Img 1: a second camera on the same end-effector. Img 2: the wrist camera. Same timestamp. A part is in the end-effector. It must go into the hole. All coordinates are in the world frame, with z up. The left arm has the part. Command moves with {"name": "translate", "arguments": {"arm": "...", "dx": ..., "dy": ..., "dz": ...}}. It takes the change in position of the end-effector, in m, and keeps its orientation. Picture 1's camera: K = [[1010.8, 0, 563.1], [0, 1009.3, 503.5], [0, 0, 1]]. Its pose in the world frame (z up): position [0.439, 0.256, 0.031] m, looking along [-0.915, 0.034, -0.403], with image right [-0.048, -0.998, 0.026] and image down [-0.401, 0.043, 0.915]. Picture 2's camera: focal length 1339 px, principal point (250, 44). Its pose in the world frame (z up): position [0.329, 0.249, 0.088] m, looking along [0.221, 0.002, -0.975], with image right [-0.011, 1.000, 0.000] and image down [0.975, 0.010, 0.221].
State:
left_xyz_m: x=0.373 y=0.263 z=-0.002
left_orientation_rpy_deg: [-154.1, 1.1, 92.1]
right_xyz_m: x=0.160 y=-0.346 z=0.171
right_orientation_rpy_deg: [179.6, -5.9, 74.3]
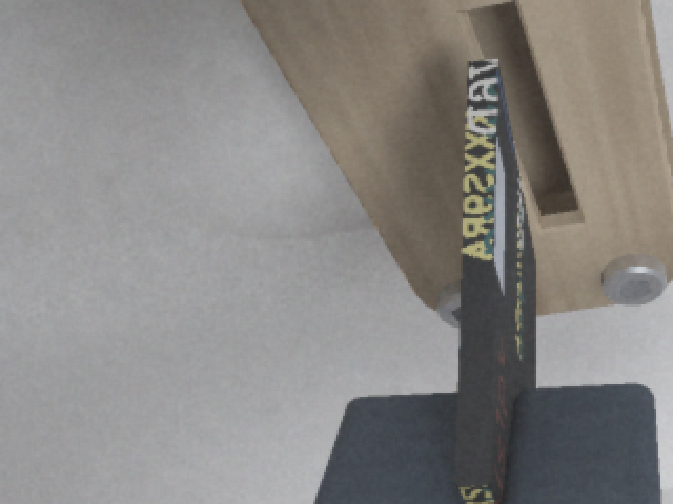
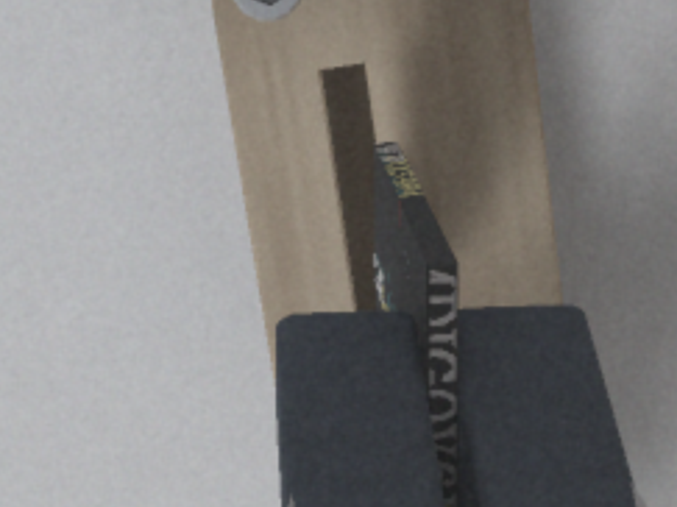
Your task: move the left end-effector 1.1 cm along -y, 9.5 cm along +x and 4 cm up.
{"name": "translate", "arguments": {"arm": "left", "dx": 0.095, "dy": -0.011, "dz": 0.040}}
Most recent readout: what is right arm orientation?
[179.6, -5.9, 74.3]
